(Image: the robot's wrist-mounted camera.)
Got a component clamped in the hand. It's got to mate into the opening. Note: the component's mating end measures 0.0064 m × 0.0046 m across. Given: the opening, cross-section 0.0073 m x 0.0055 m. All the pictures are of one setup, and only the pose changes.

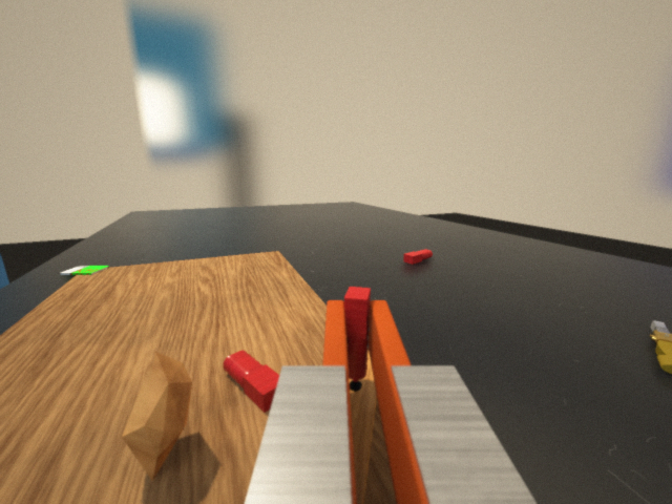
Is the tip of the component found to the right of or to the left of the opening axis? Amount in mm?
0 mm
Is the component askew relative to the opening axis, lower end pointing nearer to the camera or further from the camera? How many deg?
0°
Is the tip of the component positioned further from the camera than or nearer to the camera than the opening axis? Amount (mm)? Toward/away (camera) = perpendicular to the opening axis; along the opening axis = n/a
0 mm

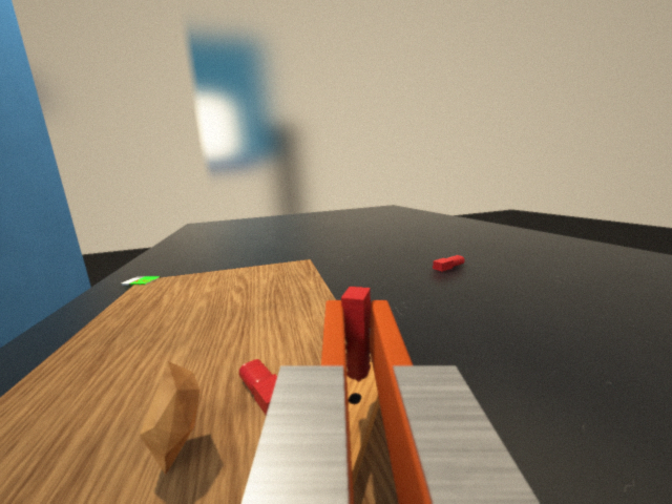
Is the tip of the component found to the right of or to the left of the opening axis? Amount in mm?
right, 2 mm
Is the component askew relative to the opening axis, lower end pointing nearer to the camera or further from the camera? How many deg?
0°
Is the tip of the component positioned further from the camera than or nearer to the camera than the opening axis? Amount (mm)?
nearer, 2 mm

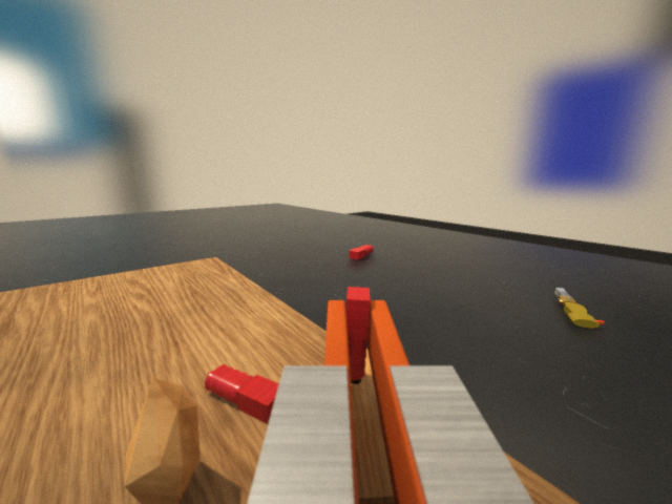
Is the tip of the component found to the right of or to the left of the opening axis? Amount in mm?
0 mm
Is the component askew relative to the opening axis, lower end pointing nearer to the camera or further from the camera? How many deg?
further, 2°
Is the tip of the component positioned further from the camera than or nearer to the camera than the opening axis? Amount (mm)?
nearer, 1 mm

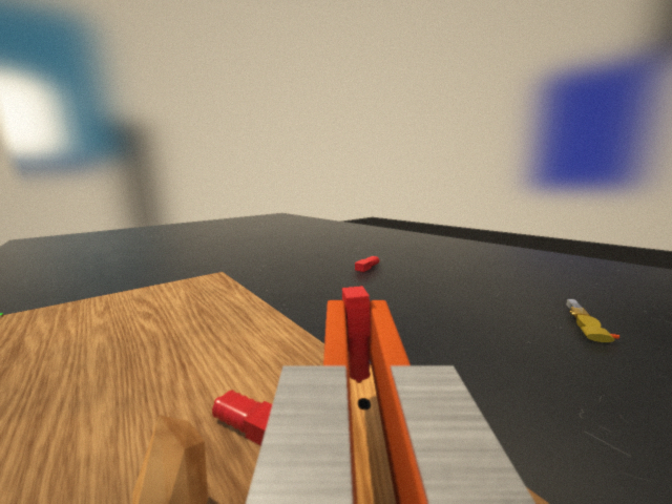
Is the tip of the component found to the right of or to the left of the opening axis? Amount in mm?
left, 2 mm
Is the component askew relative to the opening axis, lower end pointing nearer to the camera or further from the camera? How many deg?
nearer, 1°
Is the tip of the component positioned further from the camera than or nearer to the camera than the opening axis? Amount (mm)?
further, 1 mm

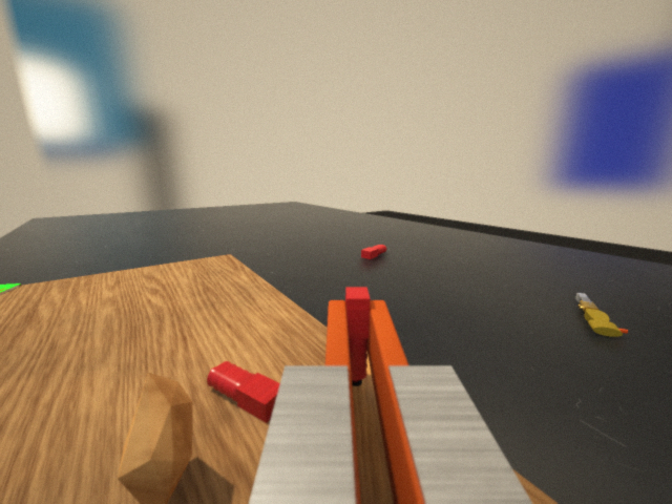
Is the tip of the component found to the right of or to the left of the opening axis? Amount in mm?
0 mm
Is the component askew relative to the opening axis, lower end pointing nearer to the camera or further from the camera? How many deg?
0°
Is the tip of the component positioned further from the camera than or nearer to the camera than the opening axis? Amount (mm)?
0 mm

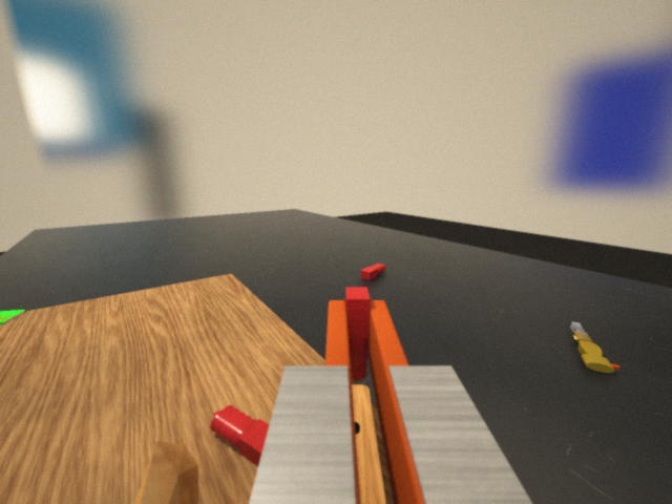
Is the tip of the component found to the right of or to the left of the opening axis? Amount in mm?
0 mm
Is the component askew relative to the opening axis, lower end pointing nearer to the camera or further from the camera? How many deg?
0°
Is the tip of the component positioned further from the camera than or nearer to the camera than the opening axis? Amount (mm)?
further, 2 mm

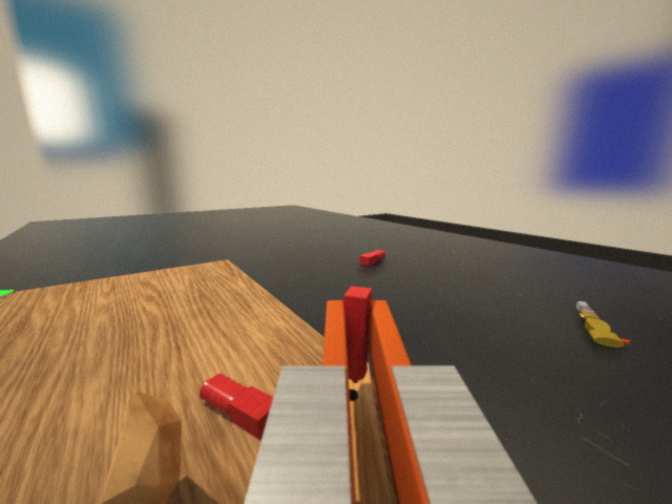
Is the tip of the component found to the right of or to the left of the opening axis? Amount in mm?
right, 2 mm
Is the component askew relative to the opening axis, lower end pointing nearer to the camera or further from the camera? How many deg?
nearer, 2°
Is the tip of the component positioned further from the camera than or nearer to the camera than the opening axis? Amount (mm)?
further, 3 mm

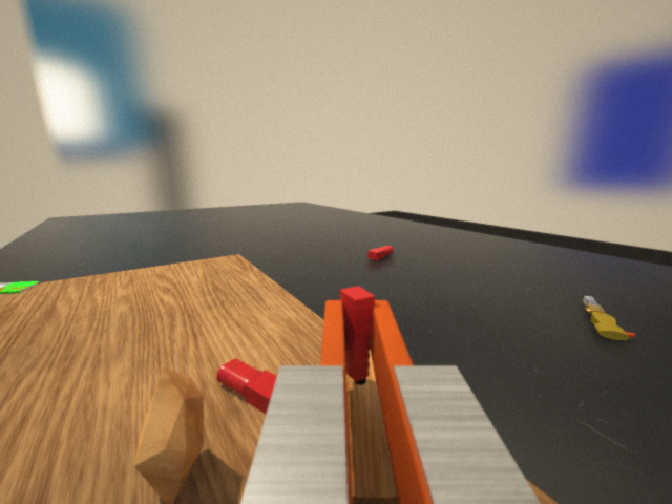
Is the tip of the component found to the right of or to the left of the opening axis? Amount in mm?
left, 2 mm
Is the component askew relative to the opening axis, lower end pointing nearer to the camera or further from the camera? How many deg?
0°
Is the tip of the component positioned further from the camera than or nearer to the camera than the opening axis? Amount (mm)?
nearer, 4 mm
